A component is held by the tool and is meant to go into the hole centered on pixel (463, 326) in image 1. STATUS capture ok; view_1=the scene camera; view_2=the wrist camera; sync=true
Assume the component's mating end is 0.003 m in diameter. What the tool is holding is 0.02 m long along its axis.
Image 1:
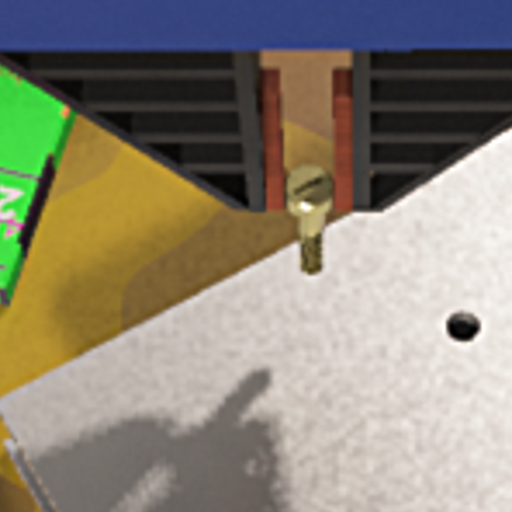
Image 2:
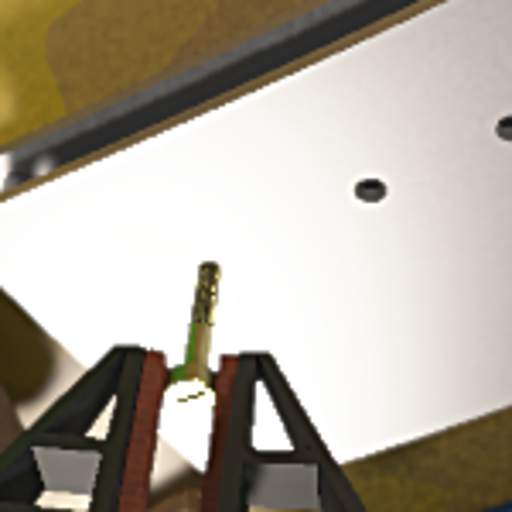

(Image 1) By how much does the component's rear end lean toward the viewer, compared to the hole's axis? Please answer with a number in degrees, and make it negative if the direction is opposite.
0
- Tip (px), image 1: [311, 264]
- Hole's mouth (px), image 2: [370, 190]
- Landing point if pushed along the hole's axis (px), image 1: [313, 320]
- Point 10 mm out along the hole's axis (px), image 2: [369, 247]

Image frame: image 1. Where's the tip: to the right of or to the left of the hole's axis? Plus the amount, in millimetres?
Left, 18 mm

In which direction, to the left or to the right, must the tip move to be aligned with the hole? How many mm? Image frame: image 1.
Right, 18 mm
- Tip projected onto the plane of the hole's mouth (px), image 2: [223, 183]
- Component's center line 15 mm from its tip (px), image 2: [195, 365]
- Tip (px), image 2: [210, 267]
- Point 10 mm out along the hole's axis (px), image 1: [465, 289]
